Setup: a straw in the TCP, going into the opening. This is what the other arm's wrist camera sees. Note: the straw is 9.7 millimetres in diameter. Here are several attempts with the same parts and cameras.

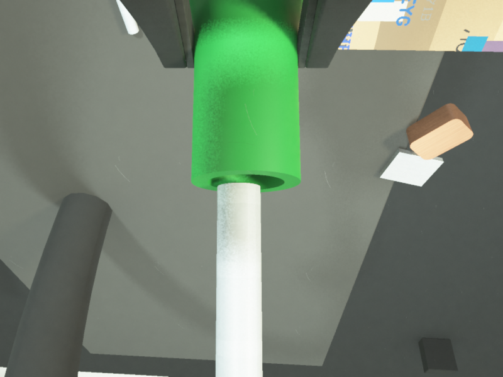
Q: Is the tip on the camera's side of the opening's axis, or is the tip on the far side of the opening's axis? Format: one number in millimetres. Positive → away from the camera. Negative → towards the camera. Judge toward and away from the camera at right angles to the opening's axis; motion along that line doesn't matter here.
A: 3.7

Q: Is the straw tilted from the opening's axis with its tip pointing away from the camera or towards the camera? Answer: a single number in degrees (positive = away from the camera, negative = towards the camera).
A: 0
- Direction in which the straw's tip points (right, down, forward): [0.00, -0.98, 0.19]
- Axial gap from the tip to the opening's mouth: 0.2 mm

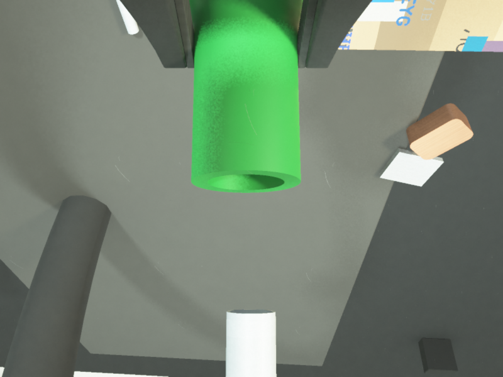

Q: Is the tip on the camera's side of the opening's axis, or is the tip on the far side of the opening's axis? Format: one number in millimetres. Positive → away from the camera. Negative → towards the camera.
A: -2.6

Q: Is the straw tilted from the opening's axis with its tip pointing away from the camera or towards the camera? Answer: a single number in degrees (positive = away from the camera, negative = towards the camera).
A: 0
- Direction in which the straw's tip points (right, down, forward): [0.00, -0.98, 0.20]
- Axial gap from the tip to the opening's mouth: 26.6 mm
